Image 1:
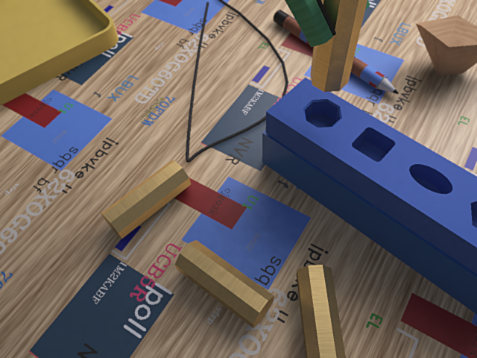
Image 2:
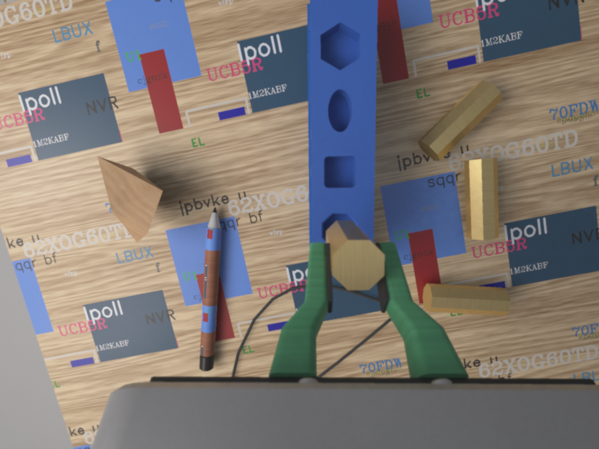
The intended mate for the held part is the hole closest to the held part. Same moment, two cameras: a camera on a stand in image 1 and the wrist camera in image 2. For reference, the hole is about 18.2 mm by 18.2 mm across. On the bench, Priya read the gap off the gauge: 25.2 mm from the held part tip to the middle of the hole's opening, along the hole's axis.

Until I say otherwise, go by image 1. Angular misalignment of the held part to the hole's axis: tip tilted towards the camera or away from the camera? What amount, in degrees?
0°

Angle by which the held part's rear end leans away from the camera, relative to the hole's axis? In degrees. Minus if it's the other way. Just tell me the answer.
0

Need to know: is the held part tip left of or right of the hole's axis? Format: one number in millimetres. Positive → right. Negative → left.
+0.2

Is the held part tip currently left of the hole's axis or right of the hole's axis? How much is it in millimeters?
Right, 0.2 mm
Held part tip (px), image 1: (328, 78)
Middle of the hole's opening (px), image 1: (322, 113)
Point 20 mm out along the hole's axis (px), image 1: (327, 86)
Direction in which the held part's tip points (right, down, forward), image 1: [0.04, 0.54, 0.84]
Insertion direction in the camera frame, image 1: [0.04, 0.55, 0.84]
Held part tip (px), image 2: (343, 238)
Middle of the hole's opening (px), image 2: (339, 230)
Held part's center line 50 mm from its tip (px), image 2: (358, 264)
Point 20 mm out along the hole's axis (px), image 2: (343, 236)
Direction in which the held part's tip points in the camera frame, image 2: [0.03, -0.14, 0.99]
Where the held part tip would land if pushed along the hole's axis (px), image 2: (339, 229)
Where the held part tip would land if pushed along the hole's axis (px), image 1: (322, 113)
